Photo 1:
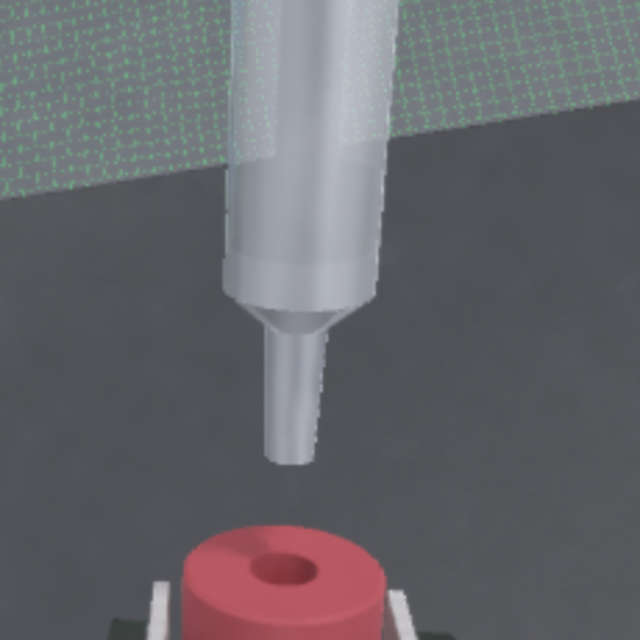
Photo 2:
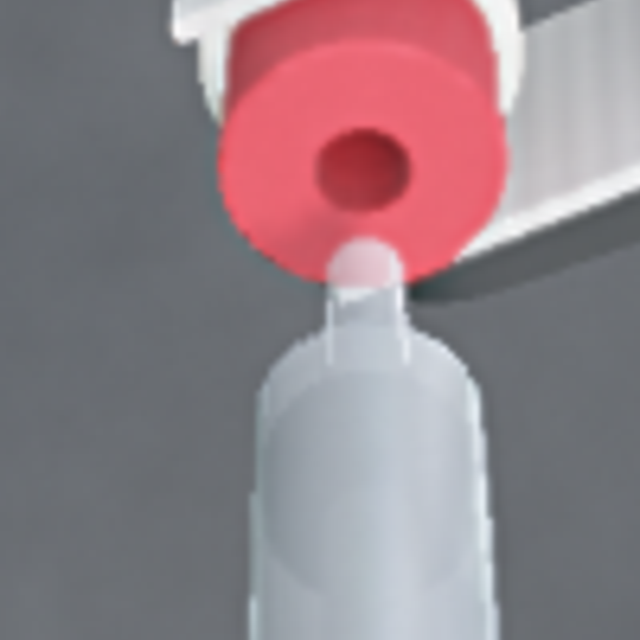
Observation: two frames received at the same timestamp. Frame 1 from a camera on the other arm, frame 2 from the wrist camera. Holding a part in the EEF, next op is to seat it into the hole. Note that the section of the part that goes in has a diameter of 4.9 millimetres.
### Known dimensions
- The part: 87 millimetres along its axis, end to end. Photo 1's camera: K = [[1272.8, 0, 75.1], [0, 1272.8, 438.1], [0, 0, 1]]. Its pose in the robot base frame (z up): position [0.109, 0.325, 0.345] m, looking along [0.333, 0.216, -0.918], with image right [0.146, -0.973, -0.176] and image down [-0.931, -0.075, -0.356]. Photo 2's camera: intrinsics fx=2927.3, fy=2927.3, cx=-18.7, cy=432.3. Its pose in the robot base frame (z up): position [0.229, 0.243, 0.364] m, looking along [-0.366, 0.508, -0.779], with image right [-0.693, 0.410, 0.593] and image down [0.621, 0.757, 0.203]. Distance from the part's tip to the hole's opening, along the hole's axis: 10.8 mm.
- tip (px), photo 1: (289, 455)
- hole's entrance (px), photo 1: (283, 568)
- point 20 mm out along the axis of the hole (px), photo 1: (295, 352)
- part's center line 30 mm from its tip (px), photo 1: (309, 90)
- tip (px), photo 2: (364, 268)
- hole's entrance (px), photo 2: (362, 171)
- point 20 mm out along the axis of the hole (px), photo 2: (366, 358)
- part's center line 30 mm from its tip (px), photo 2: (371, 596)
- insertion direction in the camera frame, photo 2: [0.09, -0.59, 0.80]
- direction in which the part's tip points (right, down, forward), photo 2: [0.09, -0.59, 0.80]
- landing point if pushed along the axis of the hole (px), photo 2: (362, 171)
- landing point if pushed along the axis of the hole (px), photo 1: (283, 568)
